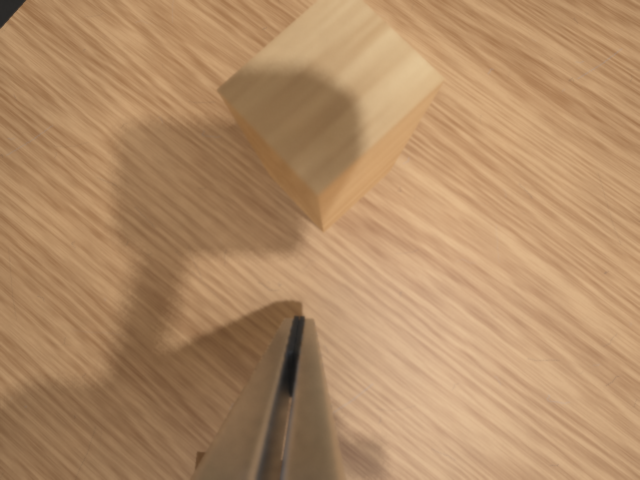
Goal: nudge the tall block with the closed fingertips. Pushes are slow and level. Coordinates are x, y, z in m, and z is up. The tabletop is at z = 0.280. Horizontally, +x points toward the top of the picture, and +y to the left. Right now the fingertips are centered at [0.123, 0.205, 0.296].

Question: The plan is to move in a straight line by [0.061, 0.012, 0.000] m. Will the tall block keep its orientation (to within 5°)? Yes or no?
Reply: No

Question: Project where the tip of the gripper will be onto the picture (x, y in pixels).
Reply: [269, 167]
